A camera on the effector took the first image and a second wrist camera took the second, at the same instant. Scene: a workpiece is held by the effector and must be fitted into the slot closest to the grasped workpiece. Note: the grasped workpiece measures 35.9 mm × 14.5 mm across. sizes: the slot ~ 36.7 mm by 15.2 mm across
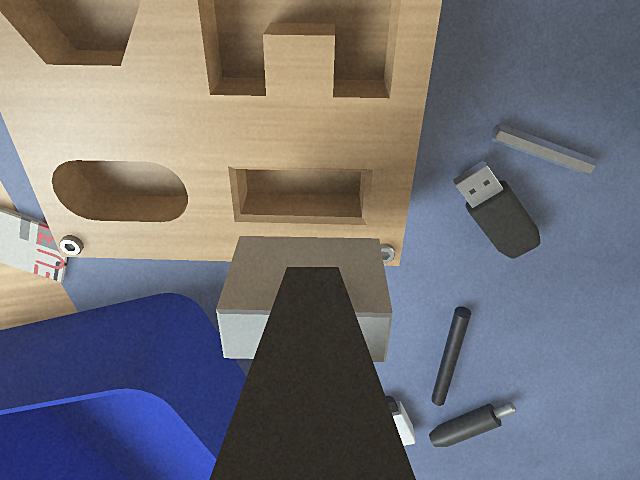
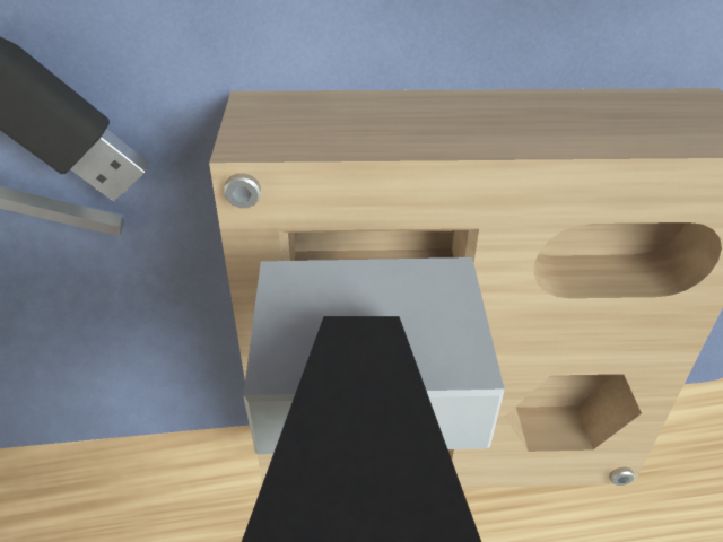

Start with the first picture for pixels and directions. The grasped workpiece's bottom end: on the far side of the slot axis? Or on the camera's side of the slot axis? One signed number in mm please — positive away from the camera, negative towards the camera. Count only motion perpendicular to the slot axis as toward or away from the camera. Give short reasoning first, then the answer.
The first picture: leading end at [309, 258], slot at [300, 196]
The second picture: leading end at [366, 287], slot at [378, 265]
Let g be the gap along the axis, d the offset away from the first picture's camera, and s the offset to the right in the first picture
s ≈ 3.9 mm
In the first picture it looks 16.1 mm out along the axis: 0.51 g + 0.86 d - 0.03 s = 16.1
In the second picture it looks 3.7 mm out along the axis: 0.63 g - 0.77 d - 0.13 s = 3.7
Solving: g = 17.2 mm, d = 8.6 mm
Final answer: +8.6
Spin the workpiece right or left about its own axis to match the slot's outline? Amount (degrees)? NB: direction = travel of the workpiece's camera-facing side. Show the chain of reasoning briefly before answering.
Across its leading end, its midline runs from [244, 257] to [374, 259]
Matched to the slot, that would run from [244, 256] to [374, 260]
So it's rolled about 0°
Final answer: 0°
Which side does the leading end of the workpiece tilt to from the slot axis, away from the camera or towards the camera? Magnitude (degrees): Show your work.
Leading end at [309, 258]
10 mm back along its center line: [307, 282]
If it were straight, that would be at [307, 283]
The difference has a component of 1.5 px towards the camera
At about 3.01 px/mm, that's 1.5 / 3.01 = 0.5 mm
Its back end leans asin(0.5 / 10) = 3° that way, so its leading end points away from the camera
Final answer: 3° away
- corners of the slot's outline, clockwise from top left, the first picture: [234, 171], [366, 174], [362, 220], [239, 217]
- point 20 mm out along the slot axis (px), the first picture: [296, 237]
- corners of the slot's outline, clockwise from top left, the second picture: [287, 237], [470, 235], [461, 291], [292, 294]
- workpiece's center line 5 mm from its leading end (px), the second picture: [367, 307]
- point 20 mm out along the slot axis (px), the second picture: [384, 334]
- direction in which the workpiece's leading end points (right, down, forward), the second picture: [-0.03, -0.67, 0.74]
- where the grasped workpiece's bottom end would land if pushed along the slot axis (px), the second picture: [363, 231]
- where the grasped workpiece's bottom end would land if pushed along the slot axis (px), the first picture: [311, 222]
